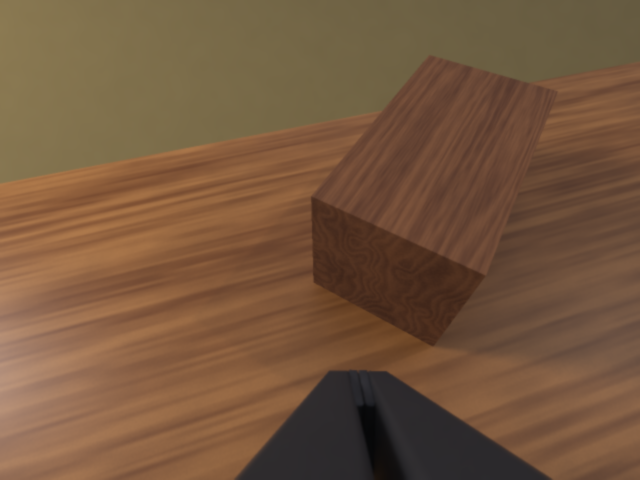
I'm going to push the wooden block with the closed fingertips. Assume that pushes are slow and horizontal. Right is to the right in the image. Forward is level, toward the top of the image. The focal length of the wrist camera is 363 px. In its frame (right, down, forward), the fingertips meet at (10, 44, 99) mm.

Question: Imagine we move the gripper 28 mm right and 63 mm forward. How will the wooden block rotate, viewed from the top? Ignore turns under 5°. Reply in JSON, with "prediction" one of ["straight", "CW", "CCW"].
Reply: {"prediction": "straight"}

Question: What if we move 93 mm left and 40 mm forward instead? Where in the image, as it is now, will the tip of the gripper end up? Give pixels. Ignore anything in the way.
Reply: (74, 273)

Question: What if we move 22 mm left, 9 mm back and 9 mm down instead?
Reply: (278, 441)

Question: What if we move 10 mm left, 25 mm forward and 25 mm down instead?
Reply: (321, 343)
